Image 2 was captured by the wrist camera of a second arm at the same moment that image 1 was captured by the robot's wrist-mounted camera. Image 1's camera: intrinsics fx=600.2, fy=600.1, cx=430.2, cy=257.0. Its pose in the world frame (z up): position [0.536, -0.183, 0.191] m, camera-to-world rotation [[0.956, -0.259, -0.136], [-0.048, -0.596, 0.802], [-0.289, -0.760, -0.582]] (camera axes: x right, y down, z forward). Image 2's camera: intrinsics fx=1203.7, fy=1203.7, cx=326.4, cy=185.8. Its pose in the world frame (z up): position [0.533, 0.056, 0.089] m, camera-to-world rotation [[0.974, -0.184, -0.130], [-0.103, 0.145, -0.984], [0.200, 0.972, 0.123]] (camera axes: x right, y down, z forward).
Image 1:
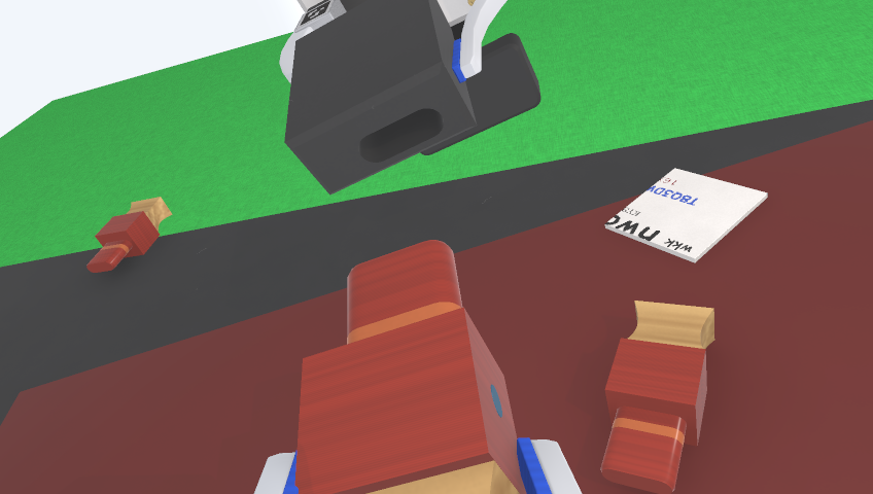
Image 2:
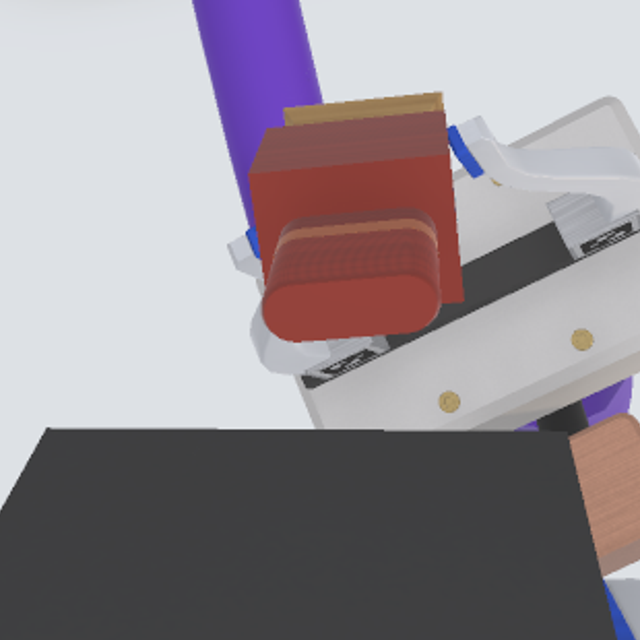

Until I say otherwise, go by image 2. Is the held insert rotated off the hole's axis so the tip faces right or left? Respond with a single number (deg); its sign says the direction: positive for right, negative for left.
0
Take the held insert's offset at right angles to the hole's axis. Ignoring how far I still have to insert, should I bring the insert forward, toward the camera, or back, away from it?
I should bring it forward.
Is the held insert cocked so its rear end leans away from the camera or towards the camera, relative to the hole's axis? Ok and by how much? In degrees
0°
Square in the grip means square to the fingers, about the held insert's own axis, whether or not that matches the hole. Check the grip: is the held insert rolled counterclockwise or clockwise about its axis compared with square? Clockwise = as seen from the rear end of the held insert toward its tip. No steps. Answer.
Counterclockwise
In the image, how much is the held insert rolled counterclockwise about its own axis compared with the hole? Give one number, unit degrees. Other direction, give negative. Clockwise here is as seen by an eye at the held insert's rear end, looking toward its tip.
-5
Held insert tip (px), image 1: (399, 264)
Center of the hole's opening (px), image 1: (400, 136)
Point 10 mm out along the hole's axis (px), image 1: (403, 160)
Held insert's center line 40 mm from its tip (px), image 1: (415, 453)
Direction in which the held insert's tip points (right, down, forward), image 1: [-0.09, -0.72, 0.69]
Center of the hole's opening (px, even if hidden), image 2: (356, 501)
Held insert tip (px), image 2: (349, 309)
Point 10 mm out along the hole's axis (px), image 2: (360, 442)
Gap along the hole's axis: 43.4 mm
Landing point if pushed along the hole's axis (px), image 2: (326, 514)
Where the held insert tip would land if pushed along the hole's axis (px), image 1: (388, 137)
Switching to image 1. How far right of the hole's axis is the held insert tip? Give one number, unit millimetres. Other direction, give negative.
-3.0
